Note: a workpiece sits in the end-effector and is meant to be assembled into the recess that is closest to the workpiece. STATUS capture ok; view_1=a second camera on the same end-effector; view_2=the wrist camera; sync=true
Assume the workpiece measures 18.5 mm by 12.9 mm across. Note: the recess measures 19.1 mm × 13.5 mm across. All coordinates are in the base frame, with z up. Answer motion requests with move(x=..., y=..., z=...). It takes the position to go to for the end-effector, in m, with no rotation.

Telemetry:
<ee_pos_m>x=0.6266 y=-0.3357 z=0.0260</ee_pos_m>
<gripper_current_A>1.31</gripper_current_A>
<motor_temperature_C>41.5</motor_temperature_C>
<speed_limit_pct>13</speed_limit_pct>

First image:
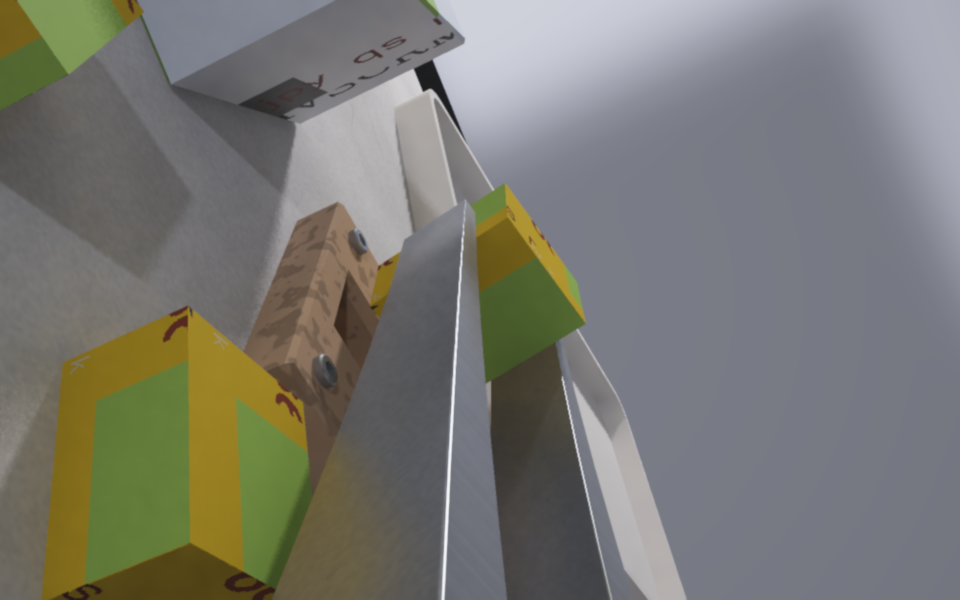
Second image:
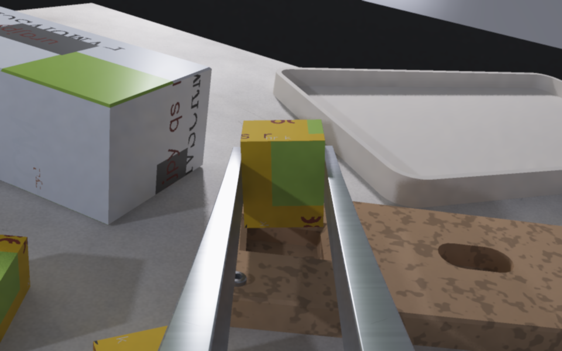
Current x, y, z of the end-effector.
x=0.6266 y=-0.3357 z=0.0260
